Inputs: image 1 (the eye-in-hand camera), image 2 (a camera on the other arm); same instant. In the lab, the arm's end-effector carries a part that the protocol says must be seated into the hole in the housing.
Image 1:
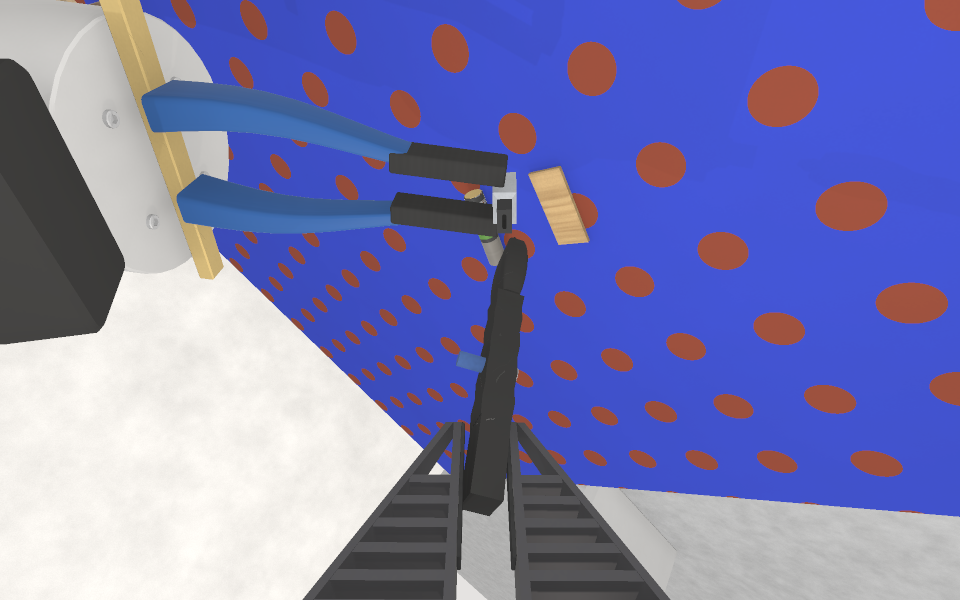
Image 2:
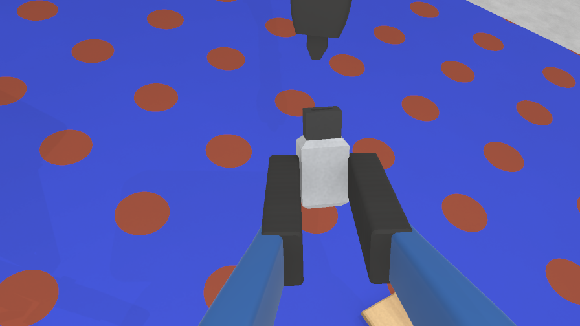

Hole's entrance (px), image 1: [504, 221]
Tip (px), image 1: [513, 239]
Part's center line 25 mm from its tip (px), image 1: [505, 301]
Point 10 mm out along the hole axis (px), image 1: [504, 239]
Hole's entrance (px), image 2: [321, 109]
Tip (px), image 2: [315, 59]
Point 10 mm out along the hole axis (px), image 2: [321, 65]
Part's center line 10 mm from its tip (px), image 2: [319, 14]
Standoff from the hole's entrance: 11.1 mm
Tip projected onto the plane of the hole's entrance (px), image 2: [316, 106]
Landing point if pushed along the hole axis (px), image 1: [513, 219]
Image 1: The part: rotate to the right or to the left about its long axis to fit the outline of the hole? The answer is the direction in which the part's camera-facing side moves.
Left
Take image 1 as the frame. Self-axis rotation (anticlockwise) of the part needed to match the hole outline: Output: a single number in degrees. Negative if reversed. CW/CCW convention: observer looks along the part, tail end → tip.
19.8
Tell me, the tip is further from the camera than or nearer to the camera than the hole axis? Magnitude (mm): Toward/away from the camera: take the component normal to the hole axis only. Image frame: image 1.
0.8 mm nearer
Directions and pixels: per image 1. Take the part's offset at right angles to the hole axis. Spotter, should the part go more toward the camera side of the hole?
No
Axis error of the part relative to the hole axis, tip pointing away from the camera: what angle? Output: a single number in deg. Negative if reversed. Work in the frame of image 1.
-5.4
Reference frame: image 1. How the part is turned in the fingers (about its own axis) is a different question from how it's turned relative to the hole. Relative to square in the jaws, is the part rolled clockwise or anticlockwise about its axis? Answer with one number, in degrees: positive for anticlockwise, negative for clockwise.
-16.3
